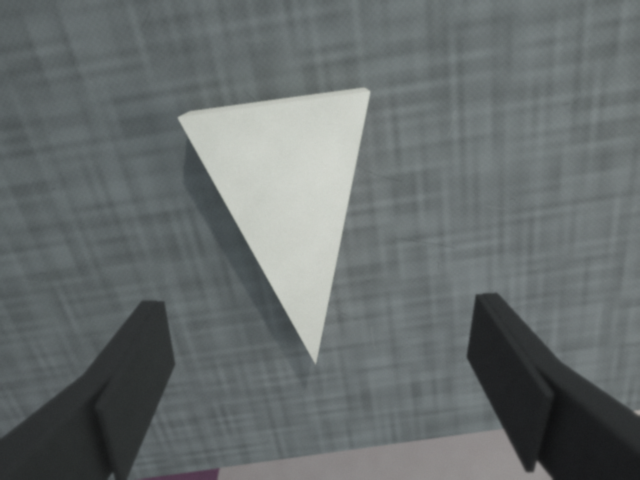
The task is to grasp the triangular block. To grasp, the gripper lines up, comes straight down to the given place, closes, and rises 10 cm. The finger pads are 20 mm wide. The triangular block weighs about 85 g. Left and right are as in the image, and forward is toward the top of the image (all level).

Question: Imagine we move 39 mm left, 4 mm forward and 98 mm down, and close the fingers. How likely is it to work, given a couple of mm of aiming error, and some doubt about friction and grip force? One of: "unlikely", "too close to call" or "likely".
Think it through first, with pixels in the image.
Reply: Open fingertips: [145, 200] and [315, 197]
Their height above the table: 6 mm
Way in: a finger hits the triangular block at [319, 226].
Answer: unlikely

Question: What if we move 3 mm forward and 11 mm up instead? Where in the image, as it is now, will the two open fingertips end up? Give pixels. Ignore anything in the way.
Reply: [155, 350] and [487, 342]

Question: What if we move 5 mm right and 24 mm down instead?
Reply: [209, 286] and [459, 281]
